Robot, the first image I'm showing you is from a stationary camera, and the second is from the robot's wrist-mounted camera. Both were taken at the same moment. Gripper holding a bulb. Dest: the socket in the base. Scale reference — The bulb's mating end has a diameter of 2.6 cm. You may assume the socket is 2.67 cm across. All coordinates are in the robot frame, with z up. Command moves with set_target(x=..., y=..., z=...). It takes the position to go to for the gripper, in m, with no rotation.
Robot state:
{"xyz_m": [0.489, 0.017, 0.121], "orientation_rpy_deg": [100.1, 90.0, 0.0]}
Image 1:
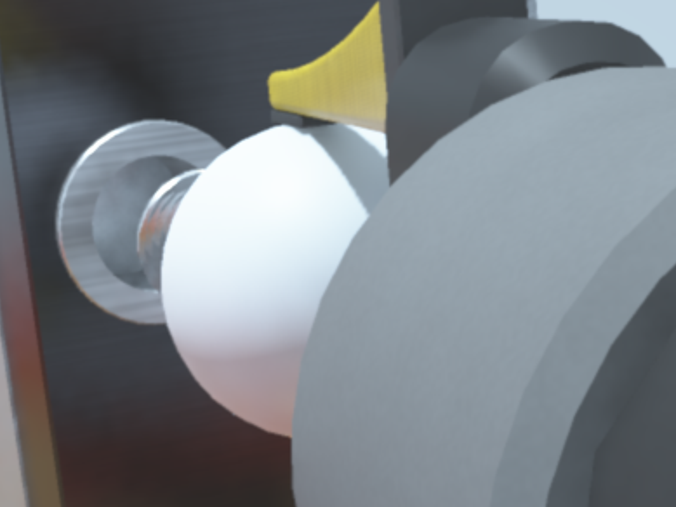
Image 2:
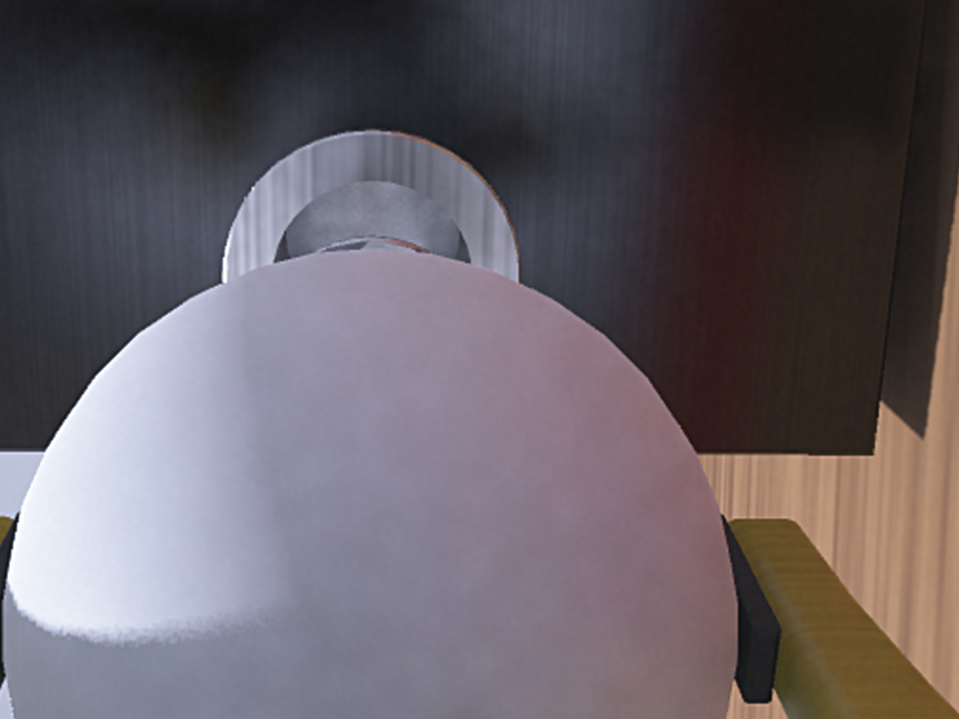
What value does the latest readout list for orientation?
[100.1, 90.0, 0.0]

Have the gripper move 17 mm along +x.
set_target(x=0.506, y=0.017, z=0.121)
